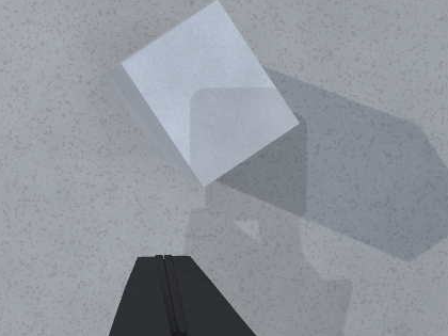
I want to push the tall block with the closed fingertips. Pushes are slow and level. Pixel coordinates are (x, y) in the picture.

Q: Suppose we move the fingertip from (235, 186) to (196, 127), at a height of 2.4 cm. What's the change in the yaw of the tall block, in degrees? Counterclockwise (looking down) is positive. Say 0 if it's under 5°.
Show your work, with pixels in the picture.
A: In the picture, it goes mostly up.
The center of mass is at (182, 93). Projected to the push's height, it's at (172, 93).
The push's line passes through the center of mass.
Pushing up, through the center of mass, slides it with almost no turn.
Answer: 0
